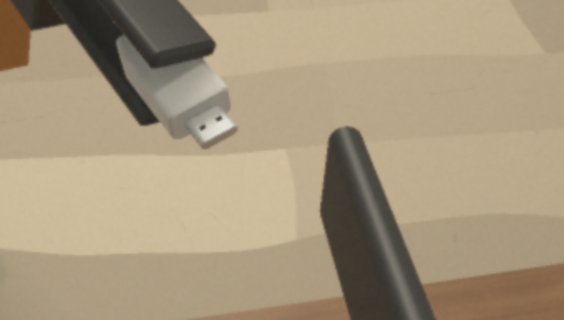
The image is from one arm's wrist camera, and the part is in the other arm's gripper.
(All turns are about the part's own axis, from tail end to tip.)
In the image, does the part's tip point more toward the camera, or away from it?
Toward

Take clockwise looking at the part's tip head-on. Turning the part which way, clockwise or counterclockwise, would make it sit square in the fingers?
Clockwise

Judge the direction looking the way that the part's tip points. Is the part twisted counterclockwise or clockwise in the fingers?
Clockwise

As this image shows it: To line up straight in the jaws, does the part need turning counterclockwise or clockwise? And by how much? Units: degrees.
Clockwise, 20°

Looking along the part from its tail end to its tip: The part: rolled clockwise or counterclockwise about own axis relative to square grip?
Clockwise
